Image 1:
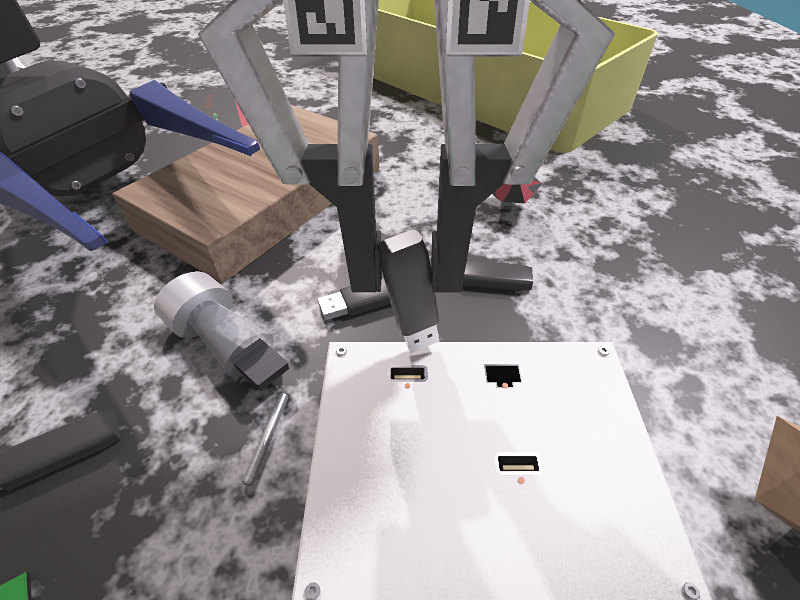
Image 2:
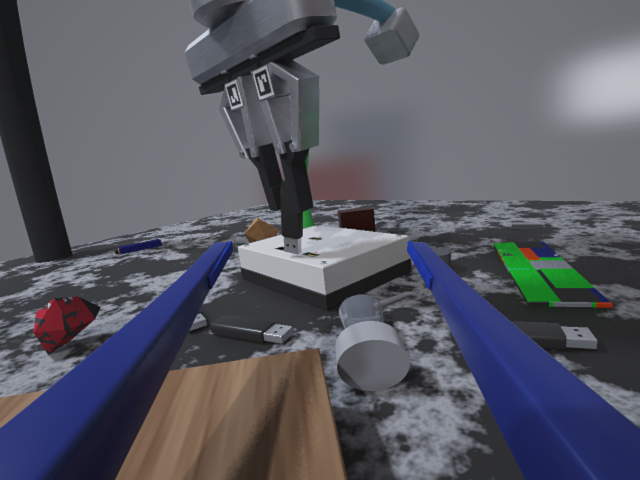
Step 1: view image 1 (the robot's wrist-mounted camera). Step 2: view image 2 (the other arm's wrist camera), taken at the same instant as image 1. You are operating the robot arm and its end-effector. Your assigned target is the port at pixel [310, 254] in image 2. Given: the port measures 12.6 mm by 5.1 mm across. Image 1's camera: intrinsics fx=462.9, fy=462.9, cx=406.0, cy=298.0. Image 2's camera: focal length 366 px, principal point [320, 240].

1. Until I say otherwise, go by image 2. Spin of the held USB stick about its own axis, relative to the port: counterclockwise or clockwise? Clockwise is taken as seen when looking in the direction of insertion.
Counterclockwise
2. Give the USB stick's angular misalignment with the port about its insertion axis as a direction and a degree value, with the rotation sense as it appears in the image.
anticlockwise 21.5 deg
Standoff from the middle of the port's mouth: 3.7 mm
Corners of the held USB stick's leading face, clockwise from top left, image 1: [406, 345], [435, 333], [439, 341], [410, 353]
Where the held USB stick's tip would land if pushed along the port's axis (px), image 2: [293, 257]
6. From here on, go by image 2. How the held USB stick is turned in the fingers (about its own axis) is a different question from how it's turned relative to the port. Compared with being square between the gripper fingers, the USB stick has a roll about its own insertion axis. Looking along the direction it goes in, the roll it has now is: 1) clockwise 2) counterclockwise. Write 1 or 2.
2
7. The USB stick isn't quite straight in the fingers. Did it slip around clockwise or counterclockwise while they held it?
It slipped around counterclockwise, 21.5 degrees.
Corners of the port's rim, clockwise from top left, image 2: [302, 254], [307, 252], [318, 254], [313, 256]
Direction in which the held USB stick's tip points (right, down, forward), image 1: [0.16, 0.67, 0.72]
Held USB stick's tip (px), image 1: [423, 343]
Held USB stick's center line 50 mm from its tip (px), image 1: [400, 243]
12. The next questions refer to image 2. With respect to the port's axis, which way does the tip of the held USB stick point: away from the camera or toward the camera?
Away
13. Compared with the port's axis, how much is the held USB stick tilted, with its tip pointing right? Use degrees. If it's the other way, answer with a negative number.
-5.9
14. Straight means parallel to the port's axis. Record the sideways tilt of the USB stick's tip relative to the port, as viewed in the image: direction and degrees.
Left, 5.9°
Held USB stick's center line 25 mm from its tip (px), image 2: [292, 218]
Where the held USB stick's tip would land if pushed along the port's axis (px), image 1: [422, 349]
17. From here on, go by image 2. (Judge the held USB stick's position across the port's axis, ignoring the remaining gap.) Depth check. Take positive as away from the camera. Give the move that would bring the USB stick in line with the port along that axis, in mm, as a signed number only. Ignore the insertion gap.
+1.8
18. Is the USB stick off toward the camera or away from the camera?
toward the camera
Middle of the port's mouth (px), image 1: [407, 373]
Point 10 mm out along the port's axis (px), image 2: [308, 241]
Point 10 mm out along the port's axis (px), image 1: [407, 357]
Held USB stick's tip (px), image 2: [292, 252]
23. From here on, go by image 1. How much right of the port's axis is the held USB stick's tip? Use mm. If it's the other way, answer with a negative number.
5.5
